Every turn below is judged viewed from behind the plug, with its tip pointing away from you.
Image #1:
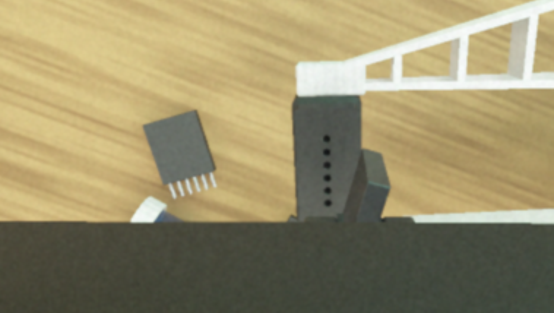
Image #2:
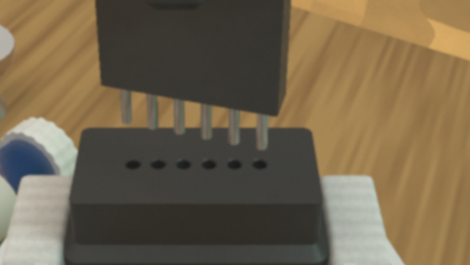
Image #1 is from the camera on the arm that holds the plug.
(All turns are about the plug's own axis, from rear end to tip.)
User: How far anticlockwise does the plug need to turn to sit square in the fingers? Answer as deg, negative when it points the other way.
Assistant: 16
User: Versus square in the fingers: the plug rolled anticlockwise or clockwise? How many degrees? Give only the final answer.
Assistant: 16 deg clockwise
